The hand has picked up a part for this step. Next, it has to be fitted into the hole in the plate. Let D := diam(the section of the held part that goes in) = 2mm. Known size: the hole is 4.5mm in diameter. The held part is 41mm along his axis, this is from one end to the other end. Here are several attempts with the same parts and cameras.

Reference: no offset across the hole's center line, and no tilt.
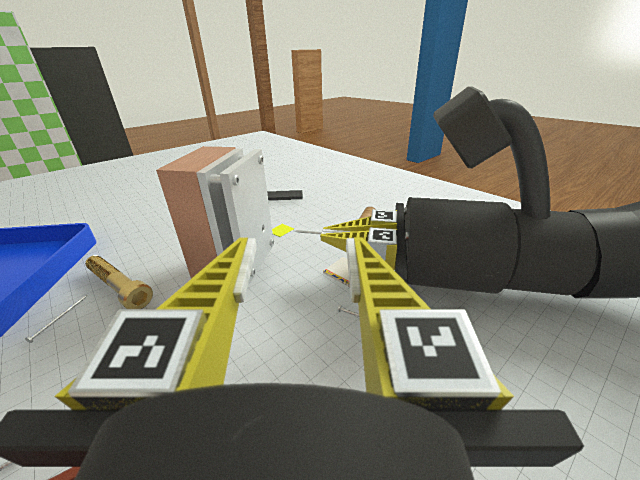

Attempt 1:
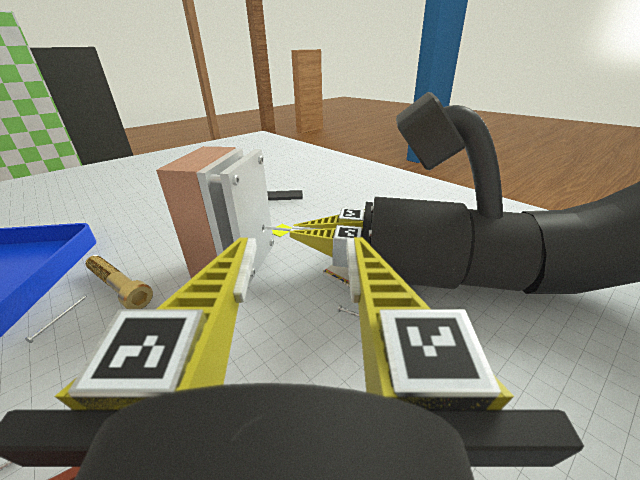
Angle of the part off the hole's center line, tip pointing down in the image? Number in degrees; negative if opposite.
-1
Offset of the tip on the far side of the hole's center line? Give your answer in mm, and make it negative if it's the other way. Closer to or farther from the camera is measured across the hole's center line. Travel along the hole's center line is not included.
0.6

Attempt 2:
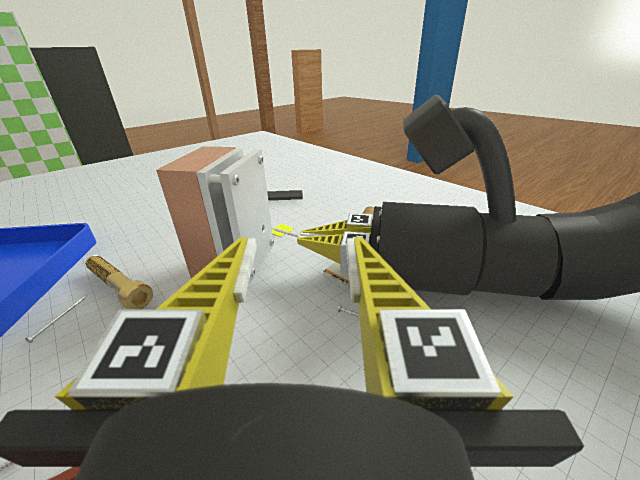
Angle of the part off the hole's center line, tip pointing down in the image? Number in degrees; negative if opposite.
-11
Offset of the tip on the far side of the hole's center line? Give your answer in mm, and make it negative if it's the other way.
-0.5

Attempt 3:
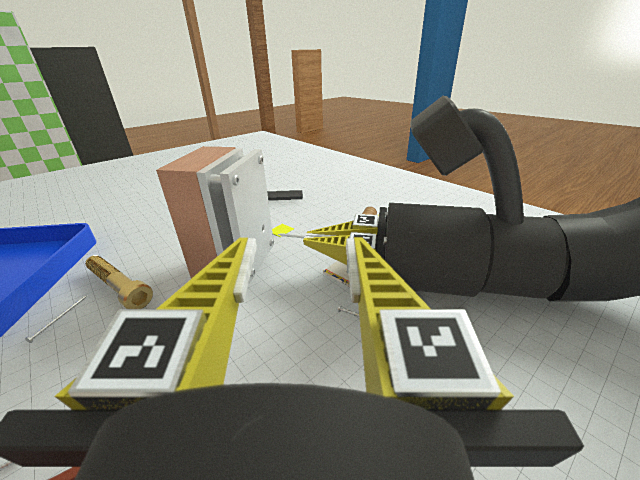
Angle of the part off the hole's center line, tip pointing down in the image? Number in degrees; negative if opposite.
-1
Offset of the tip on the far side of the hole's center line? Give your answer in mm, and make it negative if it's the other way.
2.6

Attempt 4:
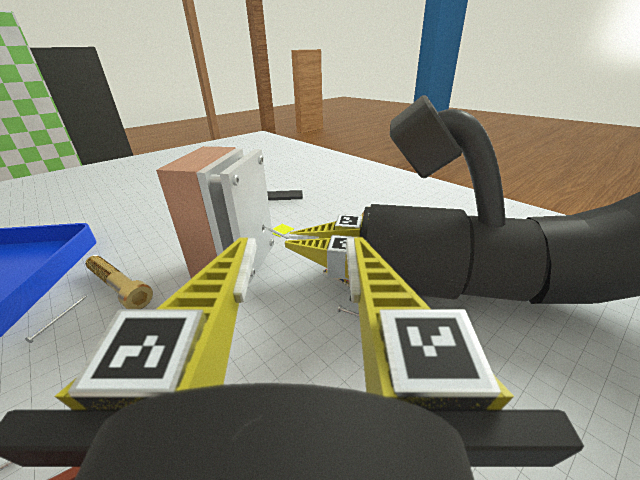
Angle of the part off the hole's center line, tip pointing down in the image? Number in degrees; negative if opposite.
-20
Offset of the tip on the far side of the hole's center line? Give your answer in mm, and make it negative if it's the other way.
-0.3

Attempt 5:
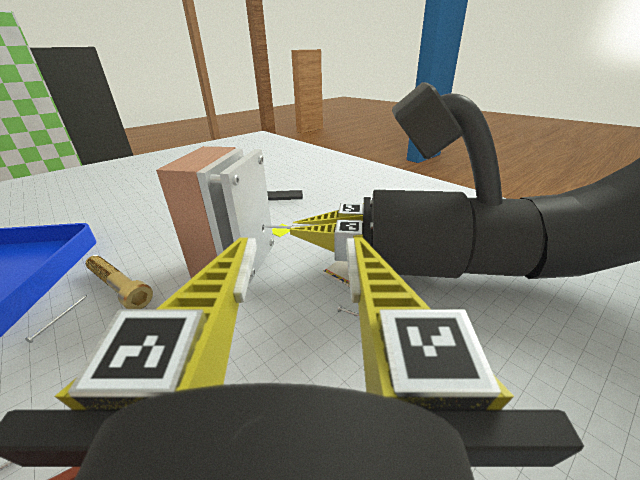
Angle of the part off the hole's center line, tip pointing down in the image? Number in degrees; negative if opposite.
2
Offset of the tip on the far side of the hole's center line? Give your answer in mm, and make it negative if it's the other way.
-1.5
